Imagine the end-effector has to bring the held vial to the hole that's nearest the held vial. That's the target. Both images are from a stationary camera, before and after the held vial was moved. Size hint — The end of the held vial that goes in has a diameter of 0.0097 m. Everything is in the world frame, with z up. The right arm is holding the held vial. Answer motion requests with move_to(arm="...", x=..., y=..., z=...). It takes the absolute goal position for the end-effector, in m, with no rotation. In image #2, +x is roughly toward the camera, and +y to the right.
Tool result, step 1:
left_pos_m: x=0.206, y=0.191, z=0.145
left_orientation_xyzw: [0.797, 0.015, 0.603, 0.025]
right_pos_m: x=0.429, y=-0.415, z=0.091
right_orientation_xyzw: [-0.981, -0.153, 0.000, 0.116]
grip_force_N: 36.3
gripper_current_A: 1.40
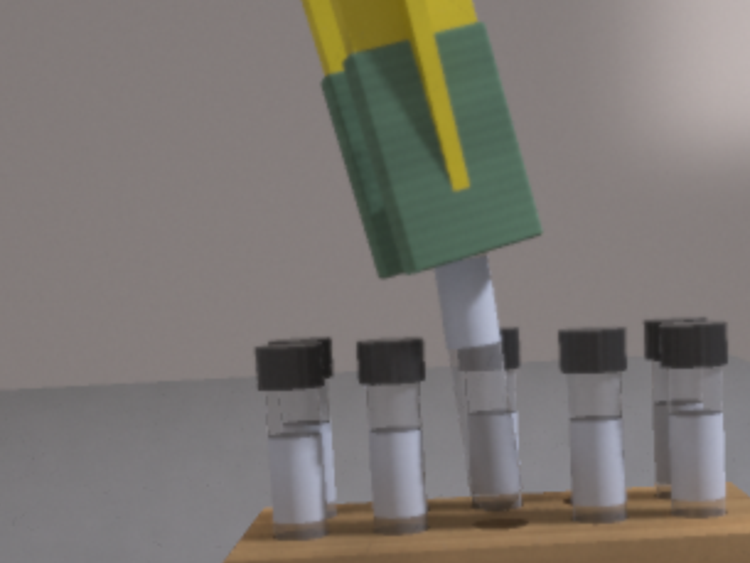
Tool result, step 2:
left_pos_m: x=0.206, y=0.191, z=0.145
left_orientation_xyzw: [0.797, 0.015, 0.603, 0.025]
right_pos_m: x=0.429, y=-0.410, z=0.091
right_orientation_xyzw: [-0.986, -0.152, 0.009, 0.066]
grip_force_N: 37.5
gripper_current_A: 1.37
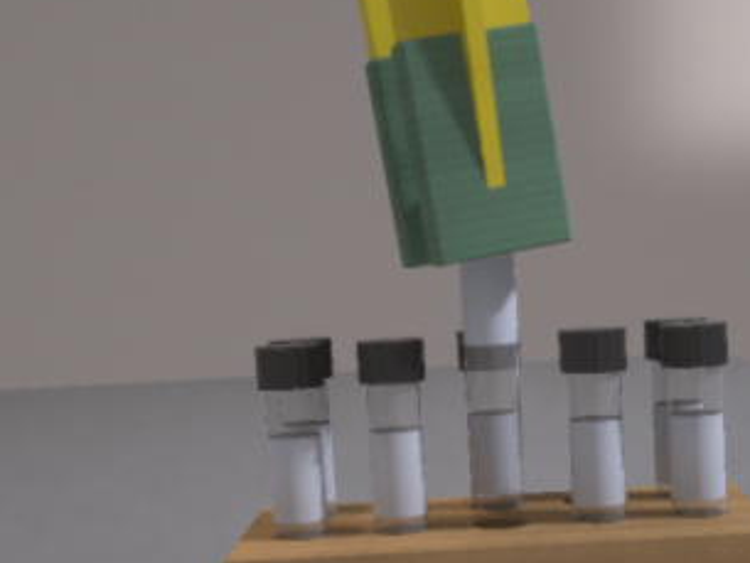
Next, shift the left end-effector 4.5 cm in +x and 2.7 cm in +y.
move_to(arm="left", x=0.251, y=0.218, z=0.145)
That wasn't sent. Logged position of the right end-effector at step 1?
x=0.429, y=-0.415, z=0.091
